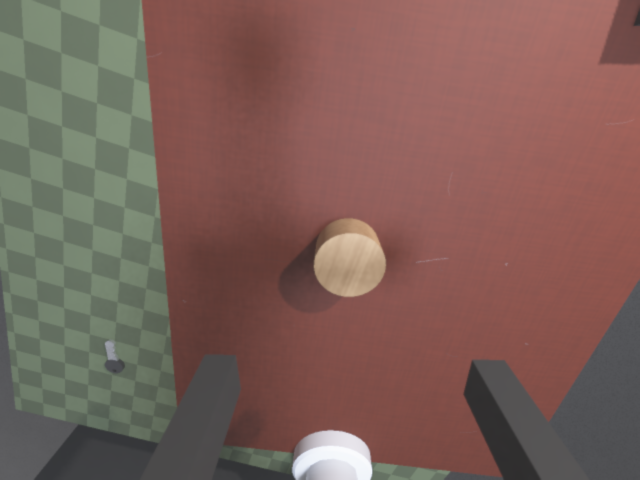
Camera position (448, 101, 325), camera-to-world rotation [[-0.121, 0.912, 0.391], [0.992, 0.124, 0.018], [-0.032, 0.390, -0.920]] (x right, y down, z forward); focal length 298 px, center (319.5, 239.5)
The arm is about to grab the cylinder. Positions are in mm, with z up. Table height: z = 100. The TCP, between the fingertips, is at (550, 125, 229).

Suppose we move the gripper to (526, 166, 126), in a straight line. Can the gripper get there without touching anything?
No.

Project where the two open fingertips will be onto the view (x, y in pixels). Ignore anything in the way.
(335, 241) and (474, 242)

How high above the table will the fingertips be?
26 mm

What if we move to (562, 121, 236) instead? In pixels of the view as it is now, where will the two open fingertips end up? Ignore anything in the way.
(225, 404) and (457, 409)

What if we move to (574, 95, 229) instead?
(175, 402) and (388, 407)
